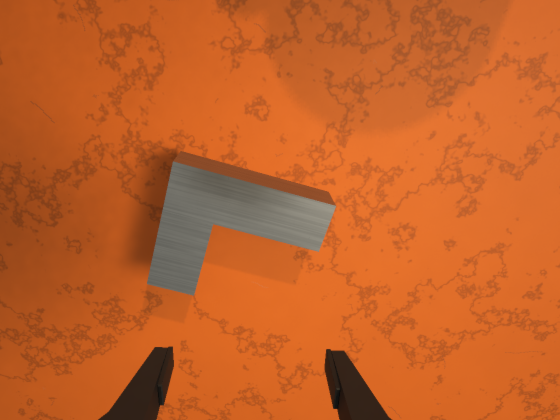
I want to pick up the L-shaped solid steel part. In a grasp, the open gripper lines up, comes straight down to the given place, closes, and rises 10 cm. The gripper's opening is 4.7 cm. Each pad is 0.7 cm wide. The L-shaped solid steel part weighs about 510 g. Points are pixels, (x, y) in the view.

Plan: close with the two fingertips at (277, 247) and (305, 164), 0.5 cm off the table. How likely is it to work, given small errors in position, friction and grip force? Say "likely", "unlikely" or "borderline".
likely
